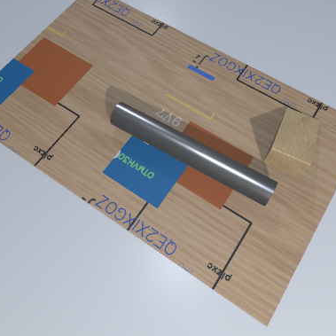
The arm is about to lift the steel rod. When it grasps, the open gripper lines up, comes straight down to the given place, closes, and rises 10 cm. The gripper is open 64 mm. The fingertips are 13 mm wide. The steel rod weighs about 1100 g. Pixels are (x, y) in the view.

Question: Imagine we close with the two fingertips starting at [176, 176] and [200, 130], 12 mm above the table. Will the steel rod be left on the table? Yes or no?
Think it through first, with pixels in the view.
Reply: Way in: clear.
The fingers overlap it by 18 mm from their tips.
Width at the pads: 30 mm
Once gripped, the pads press on it about 5° from head-on.
Weight: about 1100 g
Center of mass: [190, 151], 1 mm horizontally from the middle of where it's gripped
The pads can hold that.
Answer: No
